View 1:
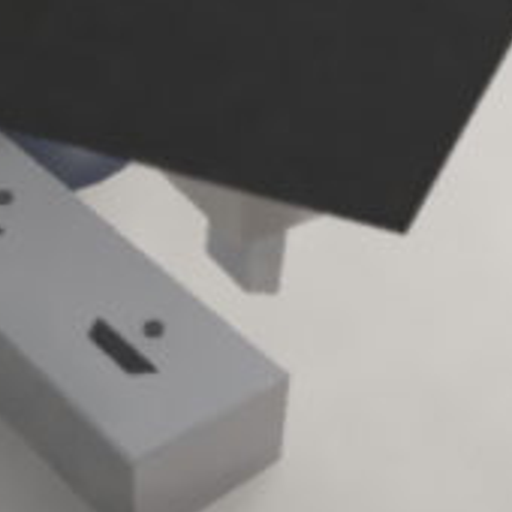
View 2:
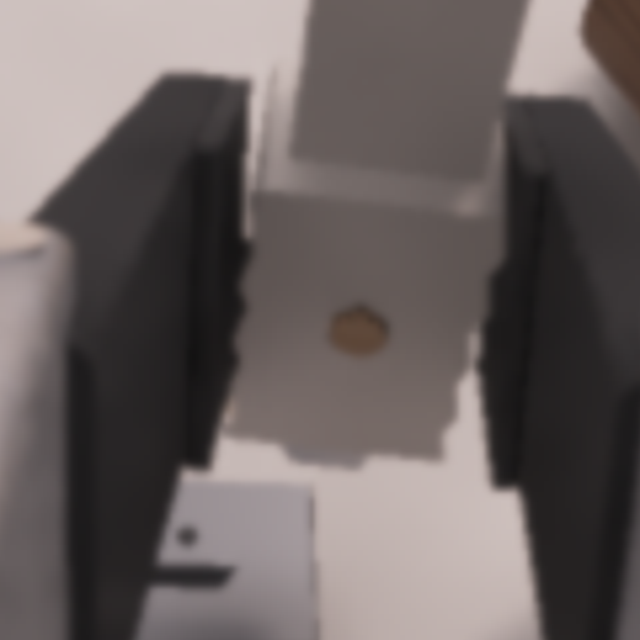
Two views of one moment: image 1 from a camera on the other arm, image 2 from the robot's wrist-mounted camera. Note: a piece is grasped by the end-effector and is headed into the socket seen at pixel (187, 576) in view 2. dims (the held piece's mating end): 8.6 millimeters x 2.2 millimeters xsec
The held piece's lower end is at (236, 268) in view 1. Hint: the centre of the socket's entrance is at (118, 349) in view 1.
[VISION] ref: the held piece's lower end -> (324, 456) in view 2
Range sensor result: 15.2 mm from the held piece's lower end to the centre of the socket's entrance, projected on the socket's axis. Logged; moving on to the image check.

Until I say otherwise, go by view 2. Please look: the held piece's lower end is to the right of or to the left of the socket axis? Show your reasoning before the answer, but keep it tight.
Bottom at (324, 456), socket at (187, 576)
Gap along the axis ≈ 15.2 mm
Pushed straight in, it lands at (305, 542)
Its miss has a component of 110.5 px to the right
Scale that way ≈ 11.03 px/mm
Offset = 110.5 / 11.03 = 10.0 mm
Answer: right

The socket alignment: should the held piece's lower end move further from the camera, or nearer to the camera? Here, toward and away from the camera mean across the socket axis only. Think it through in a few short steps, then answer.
View 2: bottom at (324, 456), socket at (187, 576)
View 1: bottom at (236, 268), socket at (118, 349)
Let g be the gap along the axis, d the offset away from view 2's camera, and s the offset to the right in view 2
s ≈ 10.0 mm
In view 2 it looks 11.3 mm out along the axis: 0.46 g + 0.88 d - 0.06 s = 11.3
In view 1 it looks 6.3 mm out along the axis: 0.71 g + 0.33 d - 0.62 s = 6.3
Solving: g = 15.0 mm, d = 5.7 mm
Answer: nearer

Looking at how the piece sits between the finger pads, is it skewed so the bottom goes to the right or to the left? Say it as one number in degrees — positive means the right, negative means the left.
-5

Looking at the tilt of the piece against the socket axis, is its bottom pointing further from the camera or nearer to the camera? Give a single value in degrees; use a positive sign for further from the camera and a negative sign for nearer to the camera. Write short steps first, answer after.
Bottom at (324, 456)
30 mm back along its center line: (371, 216)
If it were straight, that would be at (376, 234)
The difference has a component of 17.7 px further from the camera
At about 10.71 px/mm, that's 17.7 / 10.71 = 1.7 mm
Its top leans asin(1.7 / 30) = 3° that way, so its bottom points nearer to the camera
Answer: -3

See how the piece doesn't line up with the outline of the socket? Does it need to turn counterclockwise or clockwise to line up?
counterclockwise

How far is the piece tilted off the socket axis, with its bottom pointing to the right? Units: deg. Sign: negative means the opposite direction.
1
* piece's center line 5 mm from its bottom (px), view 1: (242, 218)
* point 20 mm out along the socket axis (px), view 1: (115, 172)
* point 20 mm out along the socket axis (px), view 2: (200, 461)
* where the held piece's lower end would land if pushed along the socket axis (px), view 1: (227, 398)

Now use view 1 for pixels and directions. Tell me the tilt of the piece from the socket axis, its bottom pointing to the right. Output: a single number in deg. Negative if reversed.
-2

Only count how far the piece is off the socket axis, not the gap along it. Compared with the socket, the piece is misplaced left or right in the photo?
Right

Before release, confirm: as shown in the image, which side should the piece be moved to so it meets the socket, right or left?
Left
